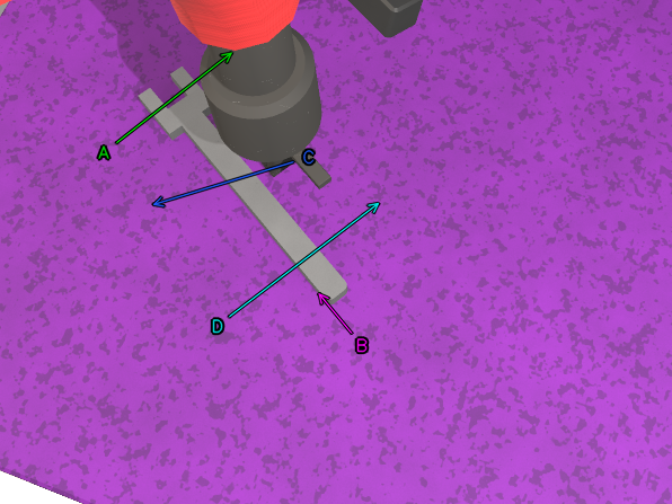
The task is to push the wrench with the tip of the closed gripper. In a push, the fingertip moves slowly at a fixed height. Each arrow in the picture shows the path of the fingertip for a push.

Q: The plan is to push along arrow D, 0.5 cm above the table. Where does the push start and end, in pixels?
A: From (229, 316) to (378, 203)

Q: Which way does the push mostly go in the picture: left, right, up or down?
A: right

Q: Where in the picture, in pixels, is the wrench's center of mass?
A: (238, 175)

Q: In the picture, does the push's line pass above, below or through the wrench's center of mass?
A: Below it

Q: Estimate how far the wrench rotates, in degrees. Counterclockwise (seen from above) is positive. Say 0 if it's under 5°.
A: 34
